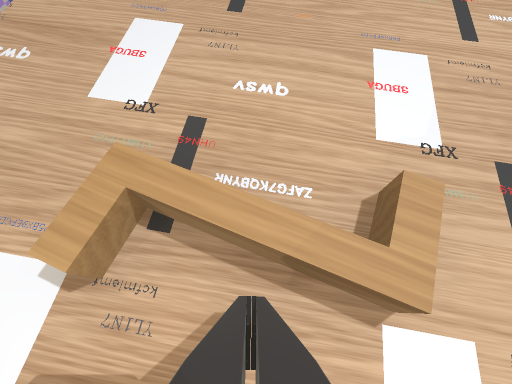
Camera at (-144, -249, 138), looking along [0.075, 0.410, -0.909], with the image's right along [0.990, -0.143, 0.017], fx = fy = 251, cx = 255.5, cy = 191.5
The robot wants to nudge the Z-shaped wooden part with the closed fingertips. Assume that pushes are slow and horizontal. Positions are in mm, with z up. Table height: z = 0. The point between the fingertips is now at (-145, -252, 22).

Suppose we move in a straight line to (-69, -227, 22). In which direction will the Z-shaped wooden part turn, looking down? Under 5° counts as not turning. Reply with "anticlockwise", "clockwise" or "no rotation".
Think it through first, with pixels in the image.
The push goes from (251, 315) to (400, 231).
In the image, it goes mostly right.
The center of mass is at (251, 224).
The push's line passes below the center of mass.
Pushing right, below the center of mass, turns it counterclockwise.
Answer: anticlockwise

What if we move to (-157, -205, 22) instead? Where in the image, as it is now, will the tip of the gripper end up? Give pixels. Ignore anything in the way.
(214, 213)

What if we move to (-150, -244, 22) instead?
(236, 297)

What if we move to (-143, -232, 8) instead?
(248, 269)

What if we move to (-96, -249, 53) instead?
(402, 284)

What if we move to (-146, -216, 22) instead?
(238, 232)
